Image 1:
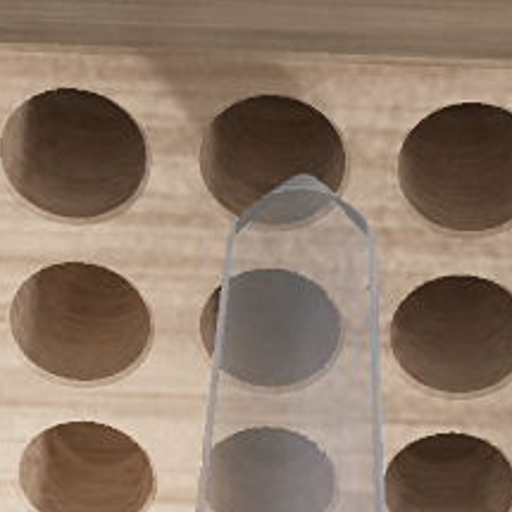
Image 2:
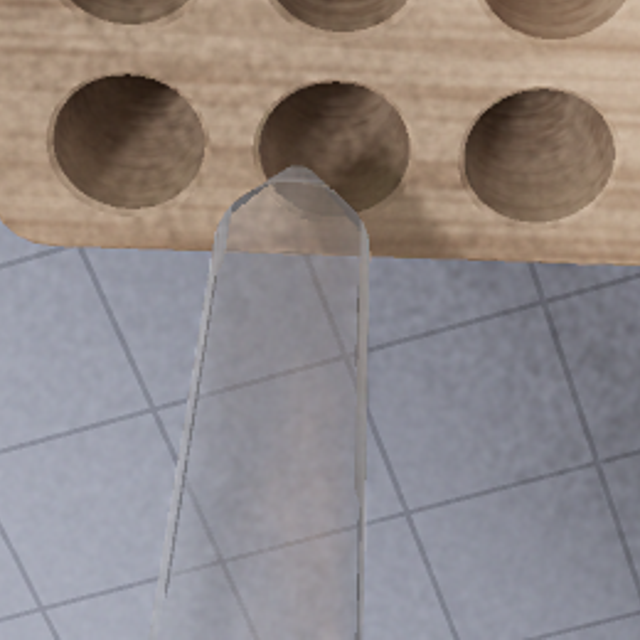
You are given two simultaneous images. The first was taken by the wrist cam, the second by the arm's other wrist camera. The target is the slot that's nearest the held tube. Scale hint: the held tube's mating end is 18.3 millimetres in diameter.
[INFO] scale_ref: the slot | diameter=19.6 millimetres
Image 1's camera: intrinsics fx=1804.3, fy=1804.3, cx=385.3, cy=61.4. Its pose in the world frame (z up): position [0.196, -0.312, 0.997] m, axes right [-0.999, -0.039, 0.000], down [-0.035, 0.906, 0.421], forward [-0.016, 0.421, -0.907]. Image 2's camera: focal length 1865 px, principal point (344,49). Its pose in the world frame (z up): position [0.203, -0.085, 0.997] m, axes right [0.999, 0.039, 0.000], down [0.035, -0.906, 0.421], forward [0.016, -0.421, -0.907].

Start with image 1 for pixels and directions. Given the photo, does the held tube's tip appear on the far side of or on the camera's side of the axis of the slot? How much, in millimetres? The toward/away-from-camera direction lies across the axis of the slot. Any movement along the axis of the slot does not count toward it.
Camera's side, 0.7 mm

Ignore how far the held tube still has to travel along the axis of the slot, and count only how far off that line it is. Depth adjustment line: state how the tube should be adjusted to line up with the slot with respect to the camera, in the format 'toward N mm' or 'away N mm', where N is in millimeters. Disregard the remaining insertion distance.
away 0.7 mm

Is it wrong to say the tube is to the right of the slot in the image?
No

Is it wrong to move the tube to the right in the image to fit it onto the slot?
Yes

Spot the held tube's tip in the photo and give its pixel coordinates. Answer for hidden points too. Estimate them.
(303,189)

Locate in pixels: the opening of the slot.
(272,163)

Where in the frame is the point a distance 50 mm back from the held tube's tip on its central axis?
(294,422)

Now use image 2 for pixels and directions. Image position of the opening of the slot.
(334,152)

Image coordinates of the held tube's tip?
(297,181)

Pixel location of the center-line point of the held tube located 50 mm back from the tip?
(276,423)

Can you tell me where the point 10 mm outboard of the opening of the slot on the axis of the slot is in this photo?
(334,190)

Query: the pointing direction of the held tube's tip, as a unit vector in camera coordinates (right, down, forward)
[0.02, -0.42, 0.91]

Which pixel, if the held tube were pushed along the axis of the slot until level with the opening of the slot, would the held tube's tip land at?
(299,153)

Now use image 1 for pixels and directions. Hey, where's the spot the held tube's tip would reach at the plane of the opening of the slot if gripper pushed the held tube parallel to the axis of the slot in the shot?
(306,162)
